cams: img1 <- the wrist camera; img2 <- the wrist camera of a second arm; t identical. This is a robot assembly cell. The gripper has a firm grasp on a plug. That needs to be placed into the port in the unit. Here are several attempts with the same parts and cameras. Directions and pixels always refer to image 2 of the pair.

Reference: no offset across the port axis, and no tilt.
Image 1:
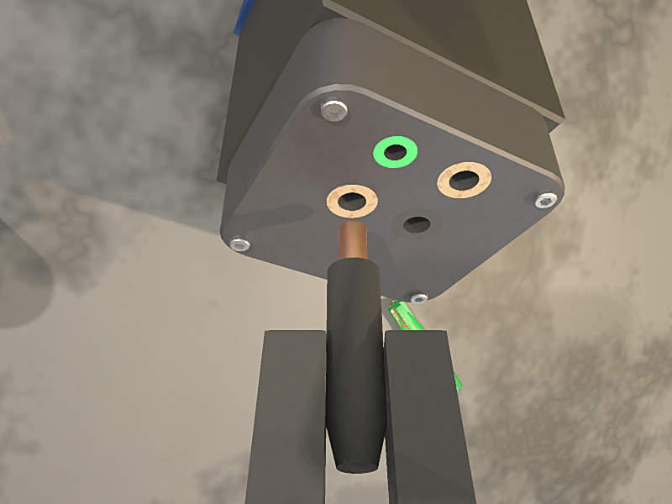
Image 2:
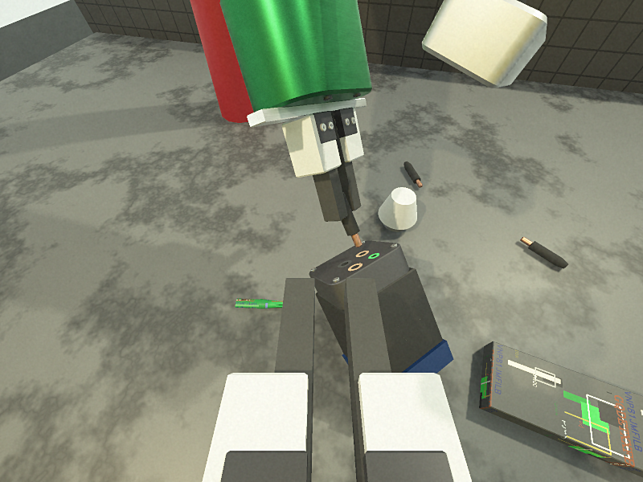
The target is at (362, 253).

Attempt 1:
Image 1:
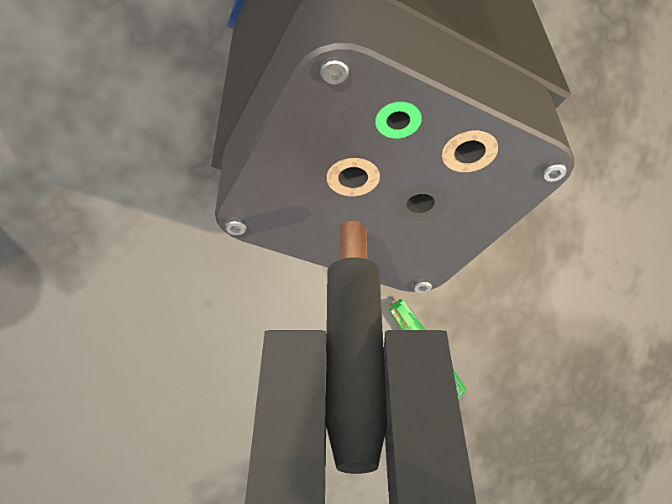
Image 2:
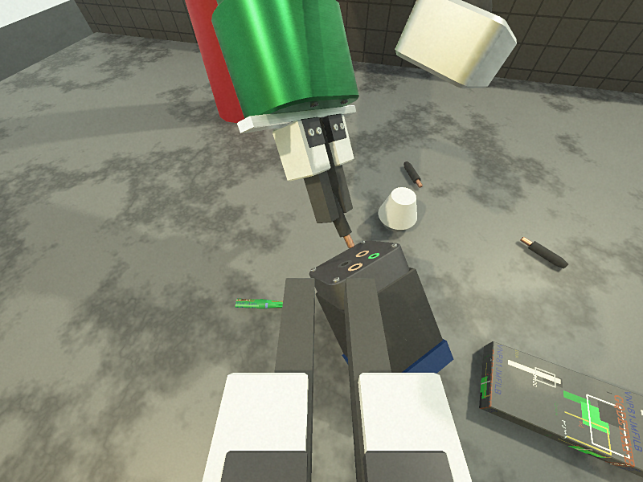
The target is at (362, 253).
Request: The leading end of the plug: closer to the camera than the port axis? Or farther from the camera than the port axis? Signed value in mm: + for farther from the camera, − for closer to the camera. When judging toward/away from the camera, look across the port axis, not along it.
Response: 4.4

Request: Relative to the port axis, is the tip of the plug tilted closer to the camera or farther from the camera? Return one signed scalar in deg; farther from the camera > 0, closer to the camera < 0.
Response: -2

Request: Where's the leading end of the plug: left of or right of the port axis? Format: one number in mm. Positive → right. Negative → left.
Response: -5.4

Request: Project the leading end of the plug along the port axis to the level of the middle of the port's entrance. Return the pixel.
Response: (355, 254)

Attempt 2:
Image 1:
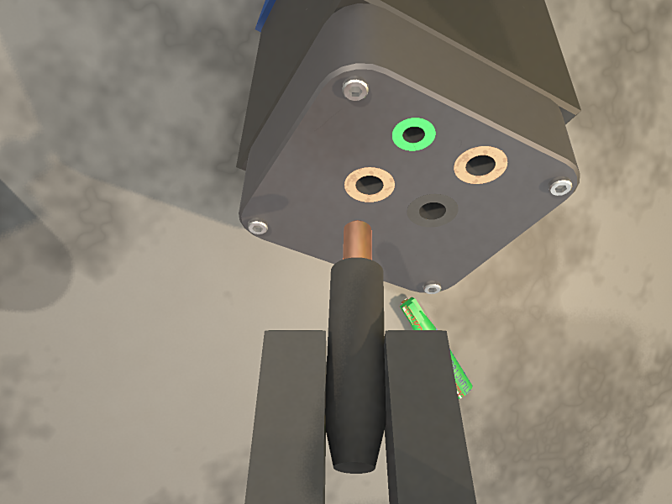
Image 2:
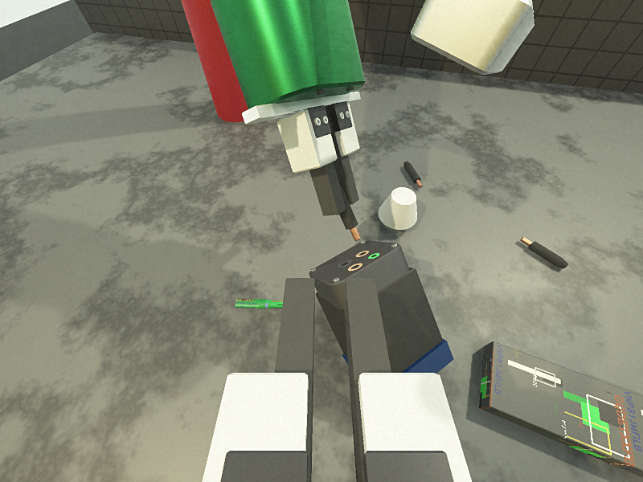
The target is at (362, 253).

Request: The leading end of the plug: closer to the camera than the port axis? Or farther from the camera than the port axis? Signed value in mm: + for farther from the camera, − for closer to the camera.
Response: 2.2

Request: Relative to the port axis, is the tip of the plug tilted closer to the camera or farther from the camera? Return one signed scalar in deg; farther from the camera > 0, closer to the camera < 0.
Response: -1

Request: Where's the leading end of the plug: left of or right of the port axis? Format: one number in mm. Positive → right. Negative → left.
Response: 1.0

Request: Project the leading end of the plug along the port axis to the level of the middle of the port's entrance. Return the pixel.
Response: (363, 252)

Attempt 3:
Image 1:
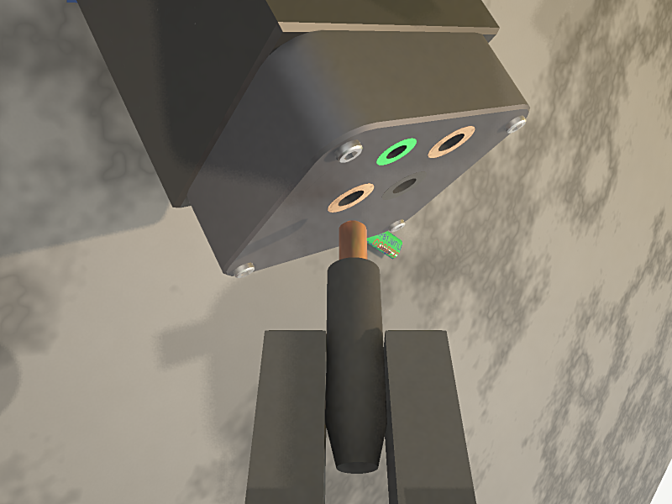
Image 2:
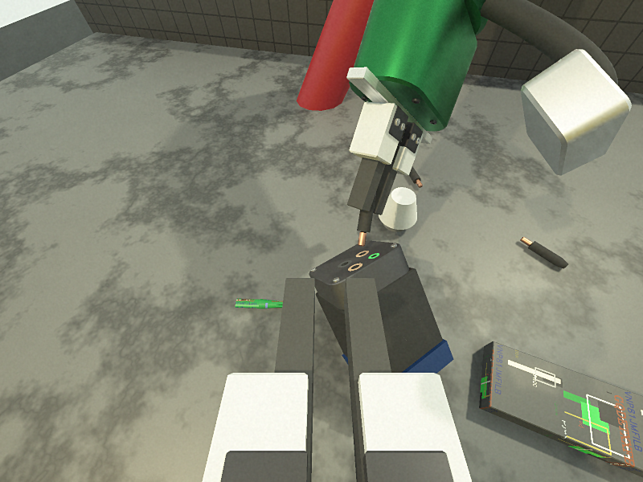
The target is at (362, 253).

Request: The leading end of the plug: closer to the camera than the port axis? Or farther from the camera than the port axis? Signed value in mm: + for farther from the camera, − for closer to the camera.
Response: 2.1

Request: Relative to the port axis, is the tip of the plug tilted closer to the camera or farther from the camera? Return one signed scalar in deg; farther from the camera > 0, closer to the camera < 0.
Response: -12

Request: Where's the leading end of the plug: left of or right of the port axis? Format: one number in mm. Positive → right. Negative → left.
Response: 1.4

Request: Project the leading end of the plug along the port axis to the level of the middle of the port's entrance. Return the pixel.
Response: (363, 252)
